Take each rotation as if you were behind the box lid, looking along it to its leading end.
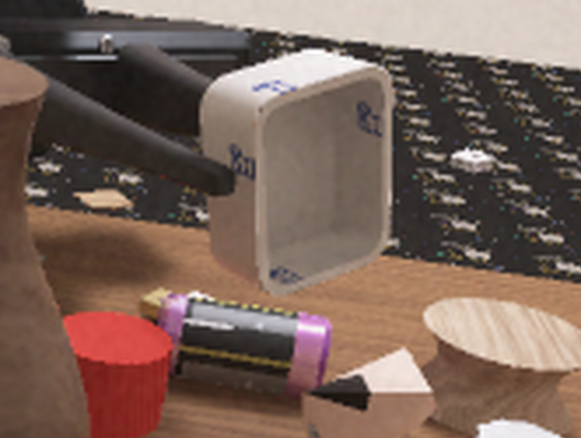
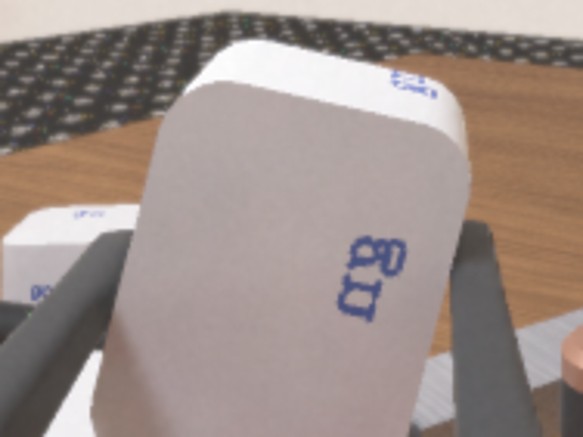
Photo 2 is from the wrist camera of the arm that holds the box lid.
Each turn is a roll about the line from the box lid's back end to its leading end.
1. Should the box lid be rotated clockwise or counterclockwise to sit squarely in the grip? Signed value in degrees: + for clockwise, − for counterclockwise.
-13.9
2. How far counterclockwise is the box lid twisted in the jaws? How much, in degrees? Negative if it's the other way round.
-13.9
